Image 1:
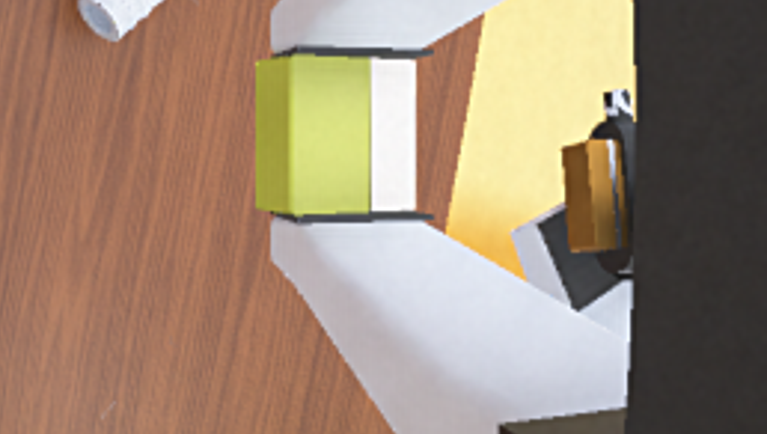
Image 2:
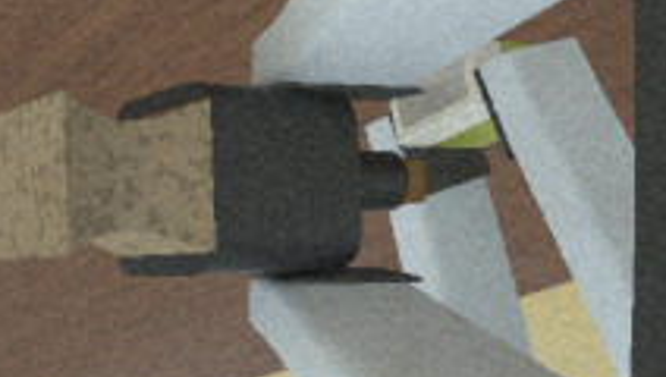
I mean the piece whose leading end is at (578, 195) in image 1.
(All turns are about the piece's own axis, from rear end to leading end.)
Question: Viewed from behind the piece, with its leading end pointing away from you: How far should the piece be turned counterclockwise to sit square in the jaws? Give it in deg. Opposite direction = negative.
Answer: -5
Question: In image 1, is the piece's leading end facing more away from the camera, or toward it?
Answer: toward
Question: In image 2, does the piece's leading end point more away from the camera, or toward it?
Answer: away
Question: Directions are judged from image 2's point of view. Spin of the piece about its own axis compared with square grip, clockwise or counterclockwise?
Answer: counterclockwise
